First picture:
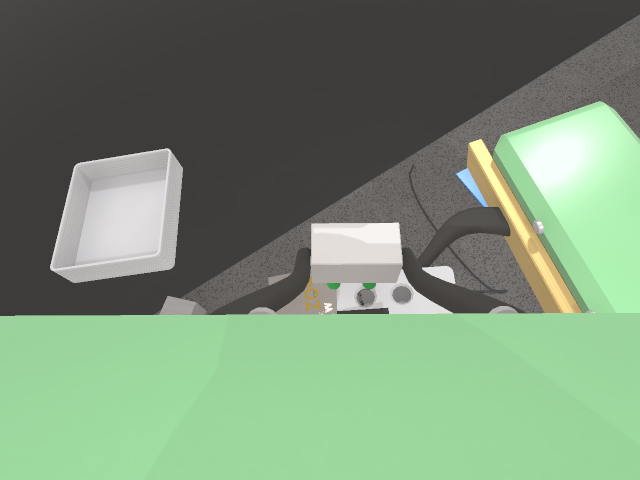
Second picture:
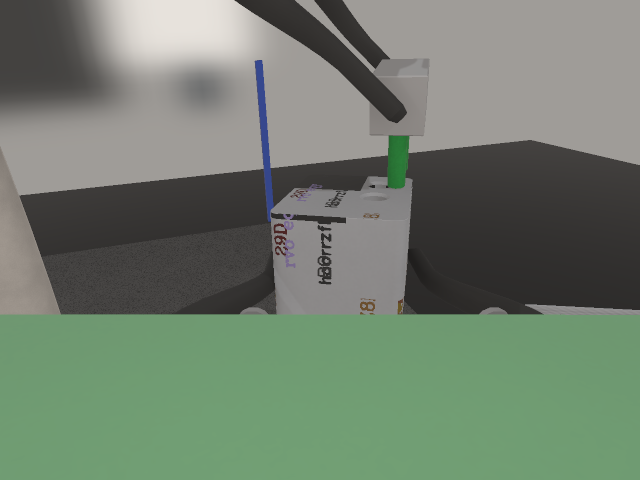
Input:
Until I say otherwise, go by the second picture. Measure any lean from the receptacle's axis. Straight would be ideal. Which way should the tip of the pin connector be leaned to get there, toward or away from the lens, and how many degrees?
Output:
Toward the lens, 9°
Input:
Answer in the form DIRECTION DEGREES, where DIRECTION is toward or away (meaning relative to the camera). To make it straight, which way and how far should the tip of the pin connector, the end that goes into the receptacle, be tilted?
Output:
toward 9
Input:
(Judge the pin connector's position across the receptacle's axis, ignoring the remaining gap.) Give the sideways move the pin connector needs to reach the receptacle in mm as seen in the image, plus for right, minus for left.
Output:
-5 mm
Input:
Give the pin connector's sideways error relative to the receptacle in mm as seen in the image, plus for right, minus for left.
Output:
+5 mm
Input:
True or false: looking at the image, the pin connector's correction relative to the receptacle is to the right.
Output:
False
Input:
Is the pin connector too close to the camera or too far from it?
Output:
Too far
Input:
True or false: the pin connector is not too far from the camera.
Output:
False
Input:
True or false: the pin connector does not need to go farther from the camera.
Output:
True
